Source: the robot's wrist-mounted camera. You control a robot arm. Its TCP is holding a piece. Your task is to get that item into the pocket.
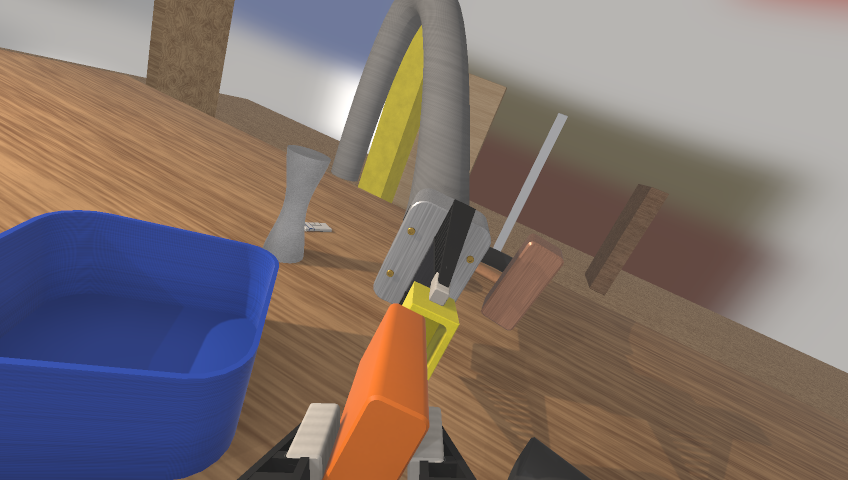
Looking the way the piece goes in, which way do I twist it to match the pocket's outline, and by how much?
Counterclockwise, 2°
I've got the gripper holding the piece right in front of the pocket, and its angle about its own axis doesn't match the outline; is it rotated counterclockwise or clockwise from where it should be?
It's rotated 2° clockwise from where it should be.
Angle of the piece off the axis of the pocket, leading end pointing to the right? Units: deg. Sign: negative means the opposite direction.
-1
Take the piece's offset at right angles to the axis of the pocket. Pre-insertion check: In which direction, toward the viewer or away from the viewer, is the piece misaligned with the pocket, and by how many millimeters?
Toward the viewer, 14.9 mm
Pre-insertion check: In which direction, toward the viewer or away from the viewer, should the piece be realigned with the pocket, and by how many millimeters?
Away from the viewer, 14.9 mm
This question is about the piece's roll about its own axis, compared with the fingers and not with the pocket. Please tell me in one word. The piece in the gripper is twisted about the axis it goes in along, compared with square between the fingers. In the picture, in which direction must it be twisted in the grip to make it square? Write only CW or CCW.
CCW
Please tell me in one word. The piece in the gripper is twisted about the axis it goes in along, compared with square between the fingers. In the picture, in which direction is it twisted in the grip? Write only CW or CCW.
CW
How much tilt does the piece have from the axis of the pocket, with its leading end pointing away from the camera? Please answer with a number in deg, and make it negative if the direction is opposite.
+3
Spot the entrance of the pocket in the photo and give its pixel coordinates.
(417, 349)
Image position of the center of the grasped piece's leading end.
(392, 342)
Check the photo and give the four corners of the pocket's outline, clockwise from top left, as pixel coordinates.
(415, 312), (449, 328), (419, 384), (385, 369)
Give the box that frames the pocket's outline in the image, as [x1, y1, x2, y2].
[385, 312, 449, 384]
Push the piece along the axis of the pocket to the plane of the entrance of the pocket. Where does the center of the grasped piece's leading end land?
(397, 314)
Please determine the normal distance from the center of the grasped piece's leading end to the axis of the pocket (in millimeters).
17.9 mm
